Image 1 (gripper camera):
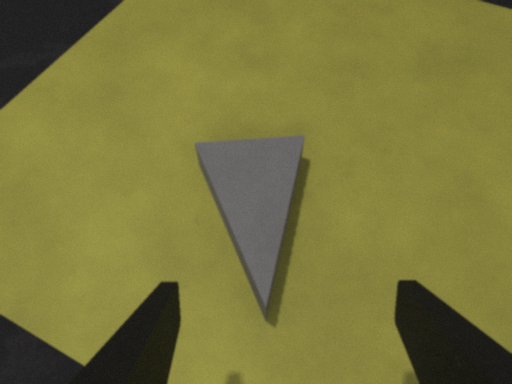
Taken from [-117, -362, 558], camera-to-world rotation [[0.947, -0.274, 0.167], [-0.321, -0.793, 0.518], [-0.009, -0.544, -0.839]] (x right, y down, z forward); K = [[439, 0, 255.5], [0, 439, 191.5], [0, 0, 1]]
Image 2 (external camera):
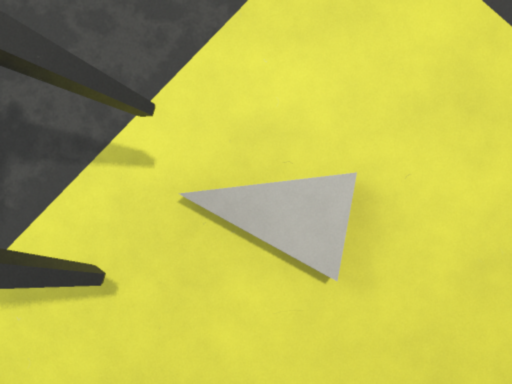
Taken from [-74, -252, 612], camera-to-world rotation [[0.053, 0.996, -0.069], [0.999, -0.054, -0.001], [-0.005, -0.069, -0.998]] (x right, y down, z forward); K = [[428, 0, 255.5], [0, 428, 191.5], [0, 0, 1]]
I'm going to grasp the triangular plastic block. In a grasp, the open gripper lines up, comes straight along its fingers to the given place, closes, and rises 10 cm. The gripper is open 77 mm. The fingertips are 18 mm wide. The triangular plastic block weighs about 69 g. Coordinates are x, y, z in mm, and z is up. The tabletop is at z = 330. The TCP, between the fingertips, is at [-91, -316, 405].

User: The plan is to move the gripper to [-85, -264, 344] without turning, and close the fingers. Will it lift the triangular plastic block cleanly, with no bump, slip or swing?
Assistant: Yes.

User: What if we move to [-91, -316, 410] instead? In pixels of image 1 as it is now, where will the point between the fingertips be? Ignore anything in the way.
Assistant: [288, 296]

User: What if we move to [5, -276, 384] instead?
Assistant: [443, 174]

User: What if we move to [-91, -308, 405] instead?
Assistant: [280, 281]

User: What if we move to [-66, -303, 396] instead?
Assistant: [334, 258]

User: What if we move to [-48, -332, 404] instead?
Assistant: [416, 304]

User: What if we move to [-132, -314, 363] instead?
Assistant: [191, 360]

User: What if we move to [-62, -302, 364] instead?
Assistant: [331, 284]
